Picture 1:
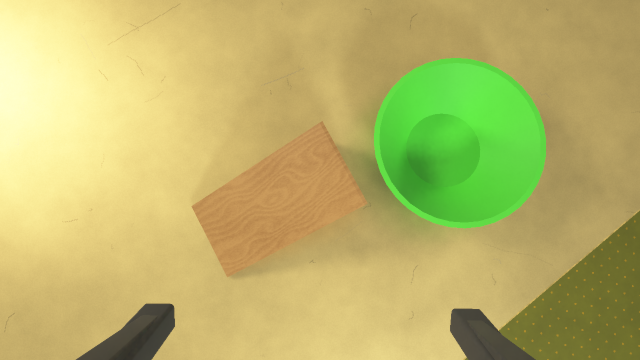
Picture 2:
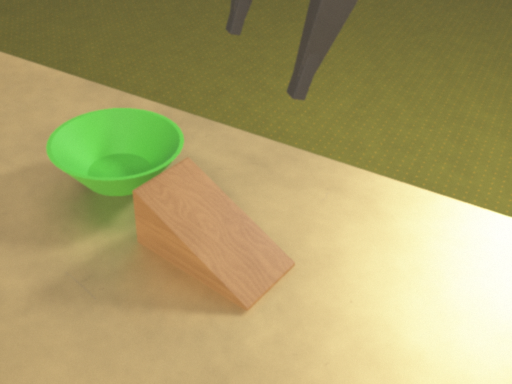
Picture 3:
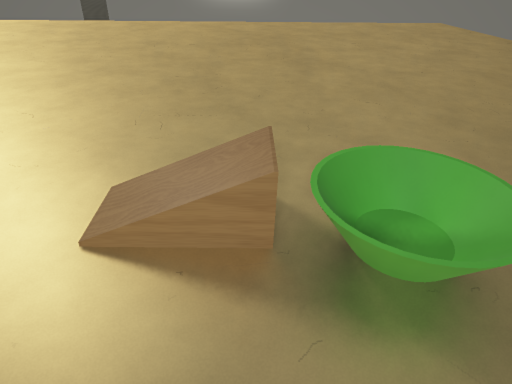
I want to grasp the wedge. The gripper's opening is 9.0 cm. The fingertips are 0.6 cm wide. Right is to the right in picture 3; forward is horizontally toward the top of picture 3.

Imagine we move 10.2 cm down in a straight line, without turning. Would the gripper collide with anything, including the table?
No
